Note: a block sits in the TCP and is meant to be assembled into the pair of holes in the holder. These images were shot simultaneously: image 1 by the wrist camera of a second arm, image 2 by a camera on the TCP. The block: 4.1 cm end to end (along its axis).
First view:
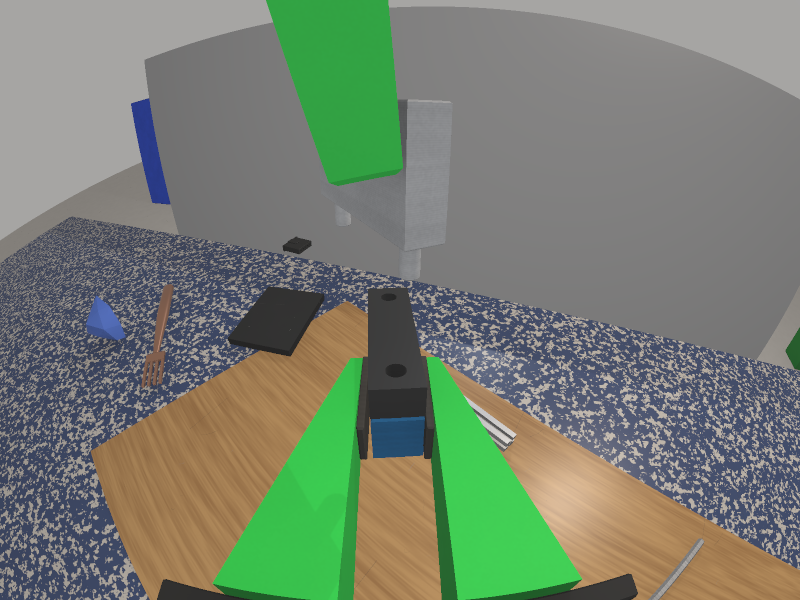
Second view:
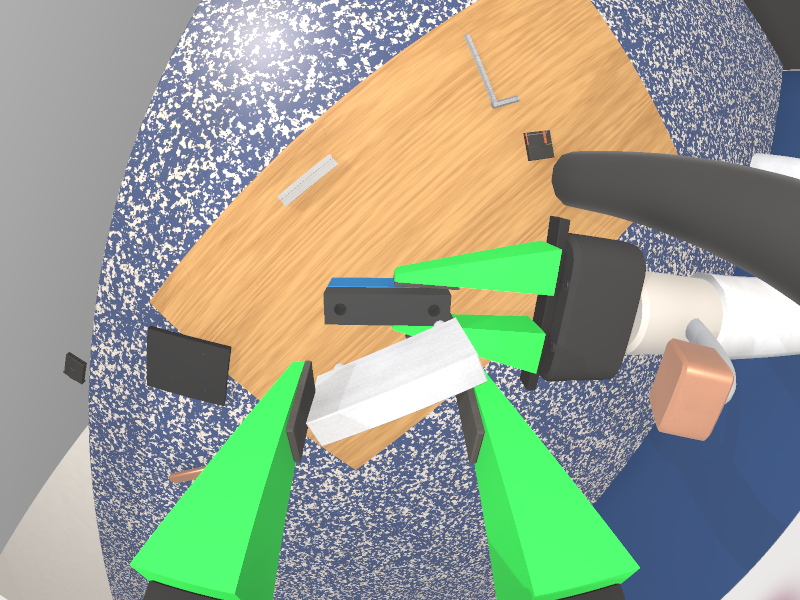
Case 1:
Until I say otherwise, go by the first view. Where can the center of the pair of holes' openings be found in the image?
(391, 328)
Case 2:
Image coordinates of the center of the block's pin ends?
(370, 246)
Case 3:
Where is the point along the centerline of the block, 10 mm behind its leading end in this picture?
(370, 213)
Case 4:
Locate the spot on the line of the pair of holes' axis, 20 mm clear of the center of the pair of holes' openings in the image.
(390, 271)
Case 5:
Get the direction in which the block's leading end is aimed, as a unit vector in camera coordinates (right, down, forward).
[-0.01, 0.86, 0.51]
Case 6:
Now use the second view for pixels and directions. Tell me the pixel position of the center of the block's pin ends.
(389, 347)
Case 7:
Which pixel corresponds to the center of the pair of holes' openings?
(387, 310)
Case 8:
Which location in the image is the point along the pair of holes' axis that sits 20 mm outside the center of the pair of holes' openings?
(387, 326)
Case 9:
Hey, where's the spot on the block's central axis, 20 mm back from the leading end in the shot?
(391, 371)
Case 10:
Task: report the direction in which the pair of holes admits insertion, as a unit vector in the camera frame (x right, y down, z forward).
[-0.02, -0.32, 0.95]
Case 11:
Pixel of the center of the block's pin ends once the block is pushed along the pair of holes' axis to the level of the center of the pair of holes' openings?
(388, 321)
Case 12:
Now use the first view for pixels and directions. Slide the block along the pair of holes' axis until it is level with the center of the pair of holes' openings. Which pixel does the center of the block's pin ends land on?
(374, 330)
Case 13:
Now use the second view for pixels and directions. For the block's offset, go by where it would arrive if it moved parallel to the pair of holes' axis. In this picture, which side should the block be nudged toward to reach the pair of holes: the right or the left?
It should be nudged toward the left.
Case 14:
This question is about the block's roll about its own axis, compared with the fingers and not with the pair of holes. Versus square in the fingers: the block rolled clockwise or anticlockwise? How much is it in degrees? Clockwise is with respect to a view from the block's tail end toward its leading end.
24.9 degrees anticlockwise
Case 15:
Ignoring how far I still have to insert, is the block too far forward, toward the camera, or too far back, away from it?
It's too far back.
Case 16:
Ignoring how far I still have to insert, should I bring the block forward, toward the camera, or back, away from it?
I should bring it forward.
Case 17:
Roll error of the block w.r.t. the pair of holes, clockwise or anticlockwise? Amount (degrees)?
24.9 degrees anticlockwise
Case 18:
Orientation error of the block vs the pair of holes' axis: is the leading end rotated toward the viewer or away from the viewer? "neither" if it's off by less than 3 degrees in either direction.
neither
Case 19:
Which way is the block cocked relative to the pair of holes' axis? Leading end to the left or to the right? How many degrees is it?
2.6 degrees left
